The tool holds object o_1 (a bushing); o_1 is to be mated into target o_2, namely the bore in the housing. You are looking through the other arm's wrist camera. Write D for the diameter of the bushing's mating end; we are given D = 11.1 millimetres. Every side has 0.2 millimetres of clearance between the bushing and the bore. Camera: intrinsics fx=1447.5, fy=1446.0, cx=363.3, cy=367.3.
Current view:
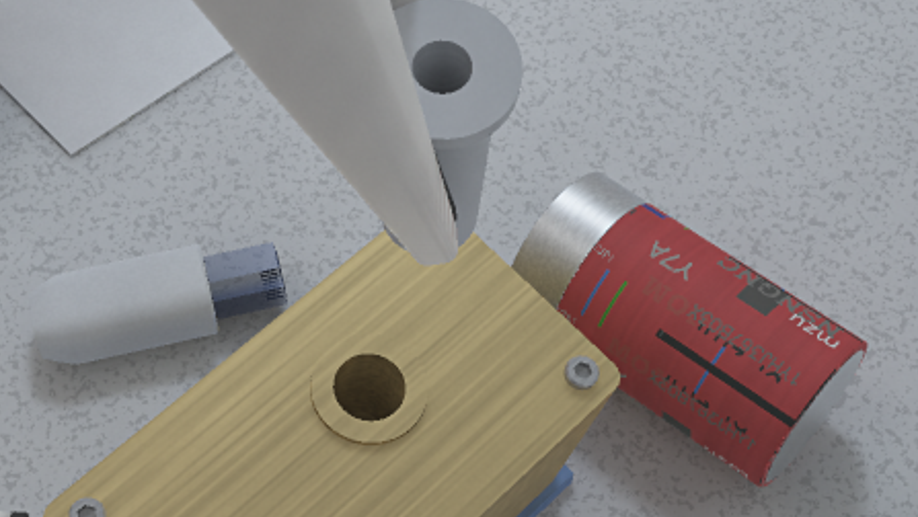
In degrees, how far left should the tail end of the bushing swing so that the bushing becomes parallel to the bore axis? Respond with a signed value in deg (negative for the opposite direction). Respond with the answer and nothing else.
-5
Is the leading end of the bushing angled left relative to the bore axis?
no
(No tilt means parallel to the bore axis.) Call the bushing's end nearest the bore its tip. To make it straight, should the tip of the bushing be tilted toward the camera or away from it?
The tip should be tilted 6° toward the camera.
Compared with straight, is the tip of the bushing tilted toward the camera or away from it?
The tip is tilted 6° away from the camera.
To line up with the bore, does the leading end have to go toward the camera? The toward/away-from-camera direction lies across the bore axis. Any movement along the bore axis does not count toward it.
no
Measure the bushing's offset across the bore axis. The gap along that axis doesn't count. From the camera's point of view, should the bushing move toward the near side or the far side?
Toward the far side.
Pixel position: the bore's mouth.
[369, 387]
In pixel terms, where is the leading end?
[429, 211]
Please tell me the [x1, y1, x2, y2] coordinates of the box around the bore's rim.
[333, 353, 405, 421]
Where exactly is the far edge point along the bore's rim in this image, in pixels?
[378, 355]
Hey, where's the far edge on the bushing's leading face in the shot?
[440, 168]
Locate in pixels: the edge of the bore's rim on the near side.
[360, 419]
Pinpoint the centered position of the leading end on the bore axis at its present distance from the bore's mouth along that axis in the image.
[427, 171]
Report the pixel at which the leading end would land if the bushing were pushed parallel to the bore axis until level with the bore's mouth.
[370, 418]
